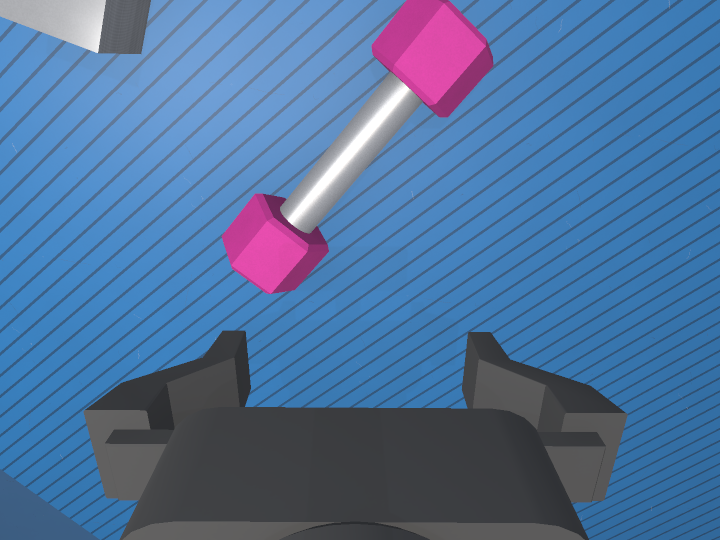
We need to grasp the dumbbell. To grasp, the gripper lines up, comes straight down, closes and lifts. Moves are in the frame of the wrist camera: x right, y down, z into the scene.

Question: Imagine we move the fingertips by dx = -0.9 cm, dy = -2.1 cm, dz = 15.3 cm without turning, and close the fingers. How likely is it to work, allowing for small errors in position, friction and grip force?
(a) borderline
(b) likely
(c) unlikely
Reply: c

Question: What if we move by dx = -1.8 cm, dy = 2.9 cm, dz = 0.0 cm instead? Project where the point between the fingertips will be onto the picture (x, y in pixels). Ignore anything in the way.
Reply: (304, 445)

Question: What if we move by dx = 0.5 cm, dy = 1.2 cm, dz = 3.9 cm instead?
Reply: (368, 373)

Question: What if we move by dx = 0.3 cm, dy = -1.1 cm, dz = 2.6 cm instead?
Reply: (365, 322)

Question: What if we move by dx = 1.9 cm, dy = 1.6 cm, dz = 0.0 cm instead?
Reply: (411, 409)

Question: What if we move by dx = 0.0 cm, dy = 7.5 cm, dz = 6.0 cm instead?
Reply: (357, 500)

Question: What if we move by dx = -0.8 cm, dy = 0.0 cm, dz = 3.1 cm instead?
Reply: (337, 348)

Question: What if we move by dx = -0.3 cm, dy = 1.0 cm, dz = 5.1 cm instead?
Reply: (351, 362)

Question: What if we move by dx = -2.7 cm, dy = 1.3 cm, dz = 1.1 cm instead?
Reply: (282, 392)
